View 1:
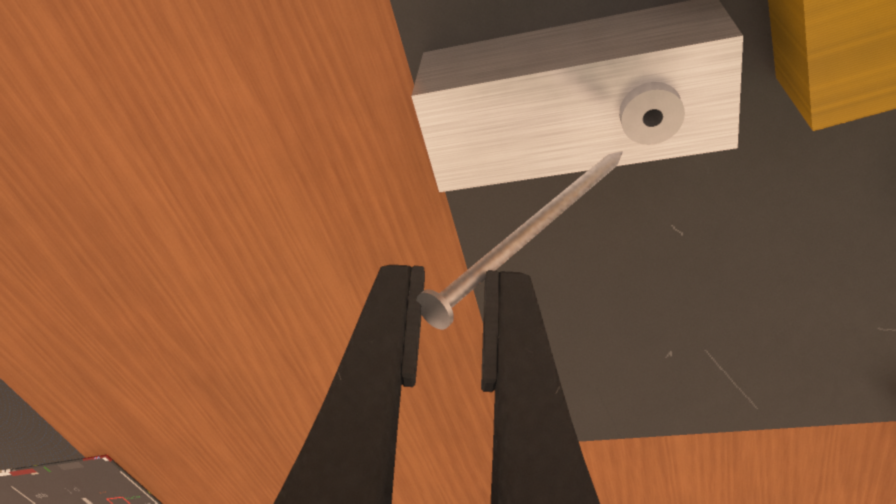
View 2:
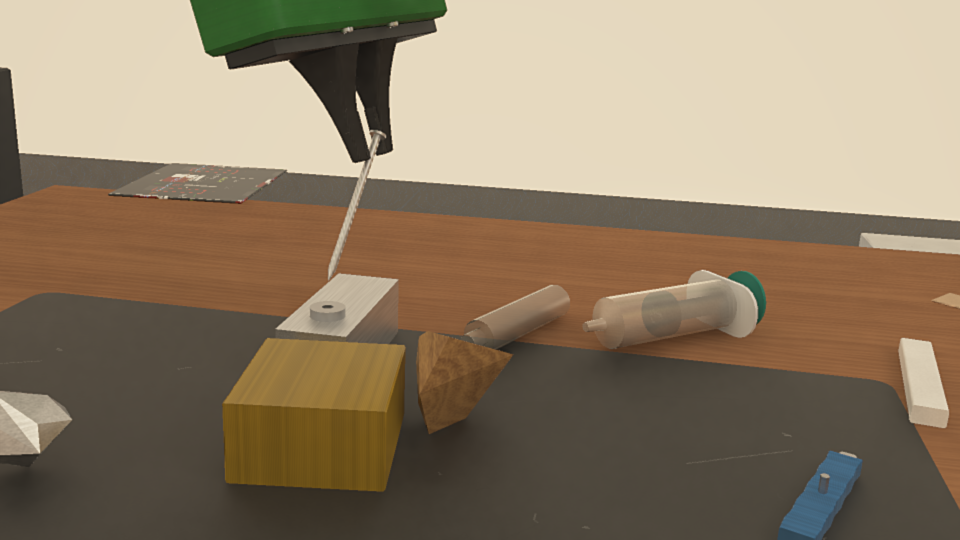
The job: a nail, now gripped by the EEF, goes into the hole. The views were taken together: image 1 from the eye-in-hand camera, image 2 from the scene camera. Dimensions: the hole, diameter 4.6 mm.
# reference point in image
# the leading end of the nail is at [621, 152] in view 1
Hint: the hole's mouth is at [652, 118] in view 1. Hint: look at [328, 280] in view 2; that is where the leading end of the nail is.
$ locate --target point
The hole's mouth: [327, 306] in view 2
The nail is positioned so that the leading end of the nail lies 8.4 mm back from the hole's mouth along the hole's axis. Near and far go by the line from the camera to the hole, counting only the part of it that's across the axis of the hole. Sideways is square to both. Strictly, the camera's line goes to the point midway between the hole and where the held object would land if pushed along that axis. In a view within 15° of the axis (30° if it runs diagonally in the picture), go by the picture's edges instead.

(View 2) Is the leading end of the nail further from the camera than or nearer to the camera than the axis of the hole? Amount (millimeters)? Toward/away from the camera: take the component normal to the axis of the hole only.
Further, 8 mm
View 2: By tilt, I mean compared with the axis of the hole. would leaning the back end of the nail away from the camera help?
no
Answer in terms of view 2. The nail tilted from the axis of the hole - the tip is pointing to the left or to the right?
Left
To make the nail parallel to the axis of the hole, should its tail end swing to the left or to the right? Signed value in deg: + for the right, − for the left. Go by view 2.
-18
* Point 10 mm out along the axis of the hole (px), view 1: [660, 140]
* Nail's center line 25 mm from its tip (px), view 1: [564, 200]
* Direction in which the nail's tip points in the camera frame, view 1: [0.63, -0.49, 0.61]
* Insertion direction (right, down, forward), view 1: [0.08, -0.64, 0.76]
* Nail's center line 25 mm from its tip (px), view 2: [347, 223]
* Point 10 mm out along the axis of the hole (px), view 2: [327, 282]
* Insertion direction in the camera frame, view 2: [-0.04, 0.95, 0.29]
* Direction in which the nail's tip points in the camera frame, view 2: [-0.28, 0.93, -0.24]
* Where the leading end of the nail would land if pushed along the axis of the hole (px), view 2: [328, 299]
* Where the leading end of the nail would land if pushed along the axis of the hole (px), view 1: [617, 133]
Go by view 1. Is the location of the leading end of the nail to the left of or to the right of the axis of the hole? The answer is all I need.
Left
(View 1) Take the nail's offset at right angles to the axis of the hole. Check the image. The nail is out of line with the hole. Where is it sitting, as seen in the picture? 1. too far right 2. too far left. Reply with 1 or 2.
2
